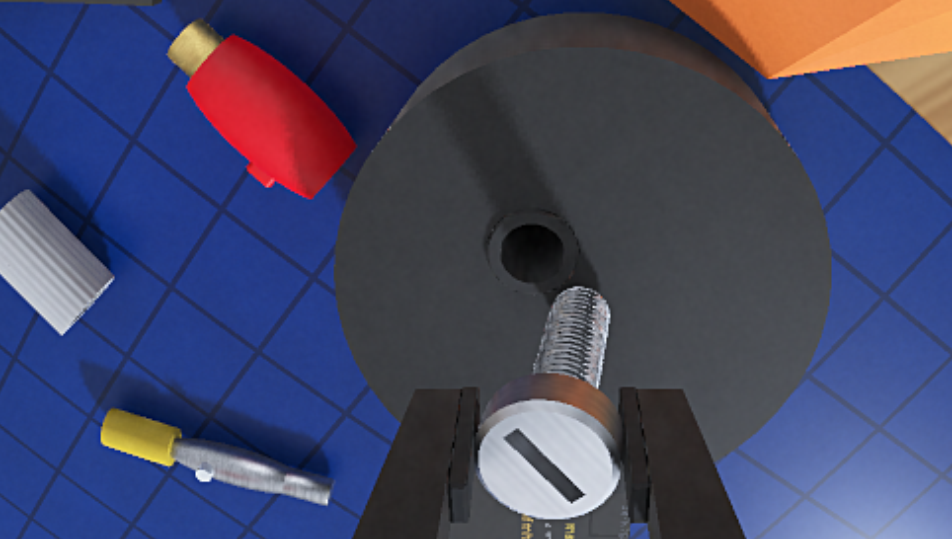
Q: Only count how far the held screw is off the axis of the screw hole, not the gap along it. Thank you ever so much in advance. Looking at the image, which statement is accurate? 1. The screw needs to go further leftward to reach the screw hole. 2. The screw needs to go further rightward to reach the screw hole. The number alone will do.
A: 1
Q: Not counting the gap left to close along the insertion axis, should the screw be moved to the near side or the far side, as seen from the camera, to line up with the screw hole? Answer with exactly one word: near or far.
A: near
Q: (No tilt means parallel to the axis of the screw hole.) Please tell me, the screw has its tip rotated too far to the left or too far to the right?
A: Too far to the right.
